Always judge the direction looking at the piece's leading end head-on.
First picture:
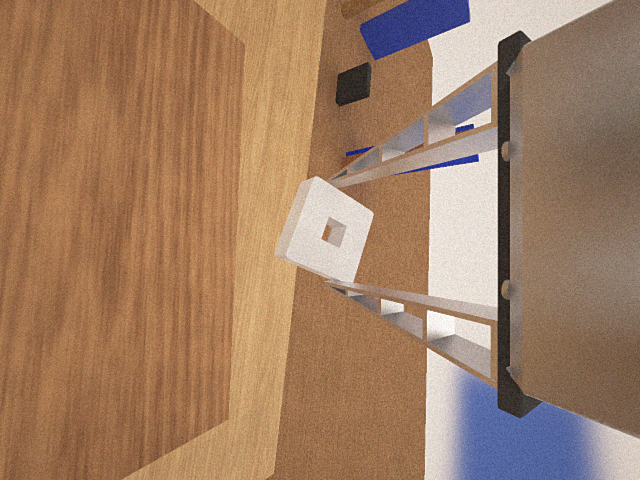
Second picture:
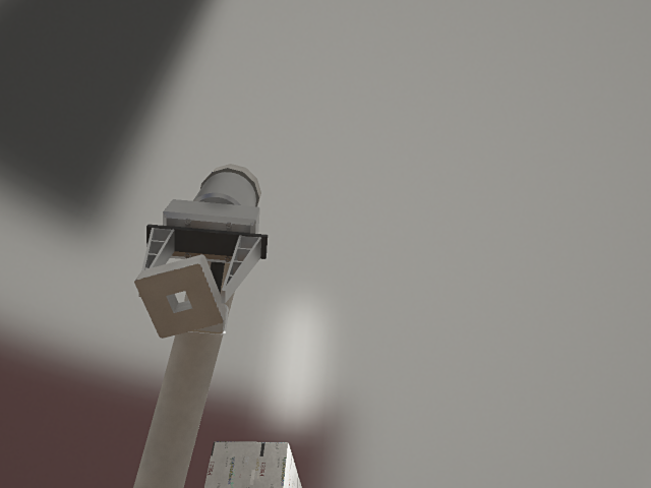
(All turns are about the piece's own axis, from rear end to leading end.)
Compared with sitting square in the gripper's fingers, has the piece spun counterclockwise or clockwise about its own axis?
counterclockwise
